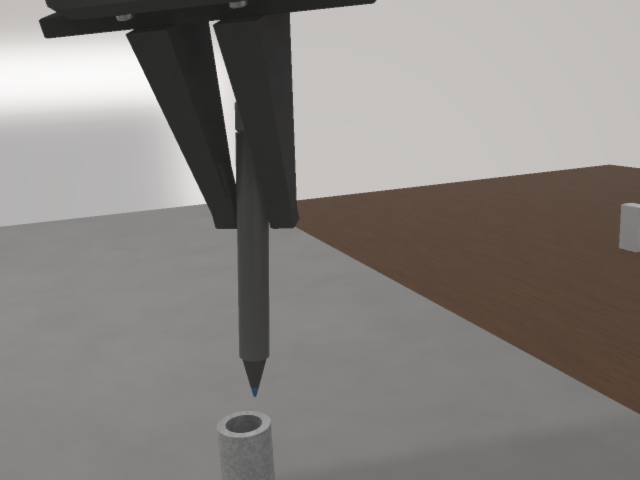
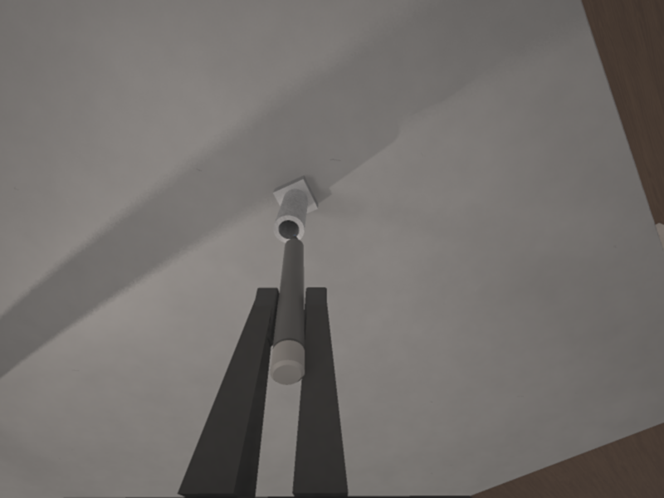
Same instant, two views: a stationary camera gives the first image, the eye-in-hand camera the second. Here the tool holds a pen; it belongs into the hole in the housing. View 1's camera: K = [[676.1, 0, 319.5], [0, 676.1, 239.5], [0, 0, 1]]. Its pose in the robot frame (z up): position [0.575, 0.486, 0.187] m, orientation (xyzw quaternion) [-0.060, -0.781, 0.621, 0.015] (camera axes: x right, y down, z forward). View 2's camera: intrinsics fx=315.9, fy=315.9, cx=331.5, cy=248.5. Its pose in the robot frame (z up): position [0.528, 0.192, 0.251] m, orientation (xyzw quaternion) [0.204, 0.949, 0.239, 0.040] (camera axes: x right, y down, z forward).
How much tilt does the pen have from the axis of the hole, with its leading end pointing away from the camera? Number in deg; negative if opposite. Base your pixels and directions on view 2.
2
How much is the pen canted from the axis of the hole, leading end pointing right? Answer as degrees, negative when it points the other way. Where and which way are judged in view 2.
-3
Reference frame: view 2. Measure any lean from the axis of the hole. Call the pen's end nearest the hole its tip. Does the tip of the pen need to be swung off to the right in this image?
Yes.
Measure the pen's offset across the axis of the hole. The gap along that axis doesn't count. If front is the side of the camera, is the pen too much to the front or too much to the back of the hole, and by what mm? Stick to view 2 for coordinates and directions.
Too much to the front, 2.3 mm.
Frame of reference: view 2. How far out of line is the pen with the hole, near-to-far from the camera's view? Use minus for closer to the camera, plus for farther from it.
-2.3 mm
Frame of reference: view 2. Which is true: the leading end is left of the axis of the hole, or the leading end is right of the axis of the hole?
Right
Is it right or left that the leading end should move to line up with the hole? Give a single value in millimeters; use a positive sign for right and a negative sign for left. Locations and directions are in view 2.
-4.3
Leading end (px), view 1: [254, 396]
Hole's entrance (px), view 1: [243, 423]
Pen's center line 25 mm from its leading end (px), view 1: [254, 331]
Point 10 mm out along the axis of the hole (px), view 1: [241, 398]
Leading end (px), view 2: [294, 235]
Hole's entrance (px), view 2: [288, 229]
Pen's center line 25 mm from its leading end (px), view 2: [293, 254]
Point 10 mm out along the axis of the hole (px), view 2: [287, 236]
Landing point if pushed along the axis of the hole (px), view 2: [296, 228]
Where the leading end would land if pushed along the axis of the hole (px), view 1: [257, 423]
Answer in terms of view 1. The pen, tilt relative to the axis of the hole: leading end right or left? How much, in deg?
3° left
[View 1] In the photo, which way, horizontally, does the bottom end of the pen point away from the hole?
Left
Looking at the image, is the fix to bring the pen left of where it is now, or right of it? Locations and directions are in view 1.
The fix is to bring it left.
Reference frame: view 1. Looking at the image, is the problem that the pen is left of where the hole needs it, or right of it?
It's right of it.
